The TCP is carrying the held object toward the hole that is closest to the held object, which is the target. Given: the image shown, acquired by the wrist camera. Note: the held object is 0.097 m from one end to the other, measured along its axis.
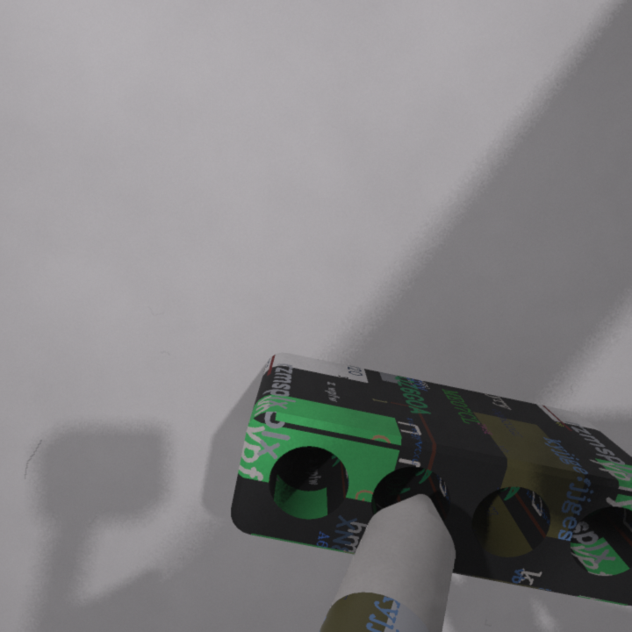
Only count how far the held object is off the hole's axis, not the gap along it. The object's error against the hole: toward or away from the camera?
Toward
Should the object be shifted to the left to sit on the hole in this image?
Yes
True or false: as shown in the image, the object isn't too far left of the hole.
True
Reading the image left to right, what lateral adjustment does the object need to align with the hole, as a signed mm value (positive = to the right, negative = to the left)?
-2.9 mm
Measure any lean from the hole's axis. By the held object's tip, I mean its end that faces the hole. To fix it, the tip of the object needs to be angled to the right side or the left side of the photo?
It needs to be angled to the left side.
